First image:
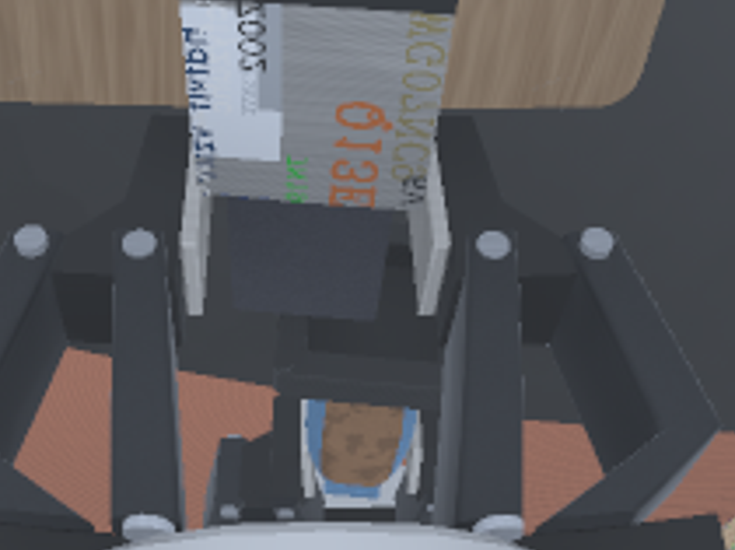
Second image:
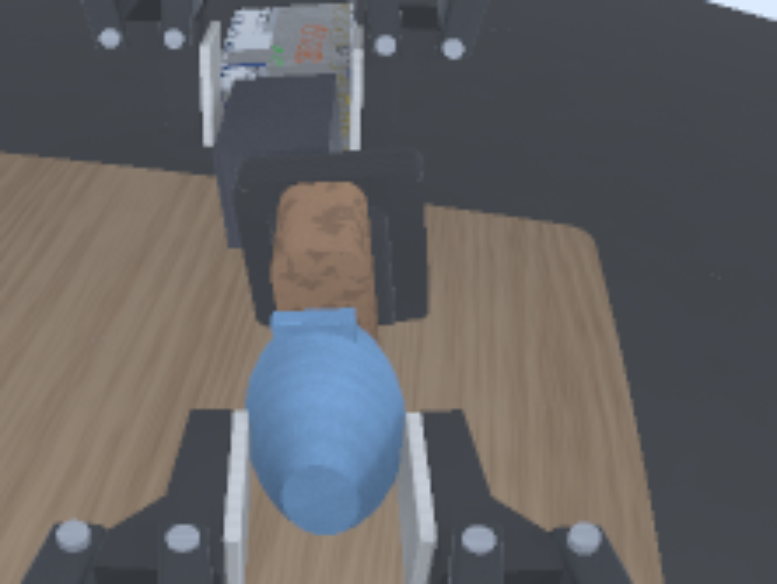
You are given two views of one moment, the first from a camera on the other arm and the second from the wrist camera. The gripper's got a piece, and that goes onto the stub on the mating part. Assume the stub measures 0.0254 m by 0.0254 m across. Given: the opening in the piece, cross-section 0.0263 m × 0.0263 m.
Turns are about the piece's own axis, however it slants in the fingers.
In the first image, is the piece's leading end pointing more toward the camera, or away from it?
Toward
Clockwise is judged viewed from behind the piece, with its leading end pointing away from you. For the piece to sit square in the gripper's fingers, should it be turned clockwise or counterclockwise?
Clockwise
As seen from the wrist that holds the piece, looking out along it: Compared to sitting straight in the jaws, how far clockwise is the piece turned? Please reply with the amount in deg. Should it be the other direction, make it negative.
-7
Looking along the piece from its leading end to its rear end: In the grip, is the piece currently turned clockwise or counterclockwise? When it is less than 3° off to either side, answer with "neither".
Clockwise
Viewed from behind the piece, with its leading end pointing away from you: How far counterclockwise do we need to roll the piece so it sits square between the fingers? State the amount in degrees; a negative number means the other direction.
-7
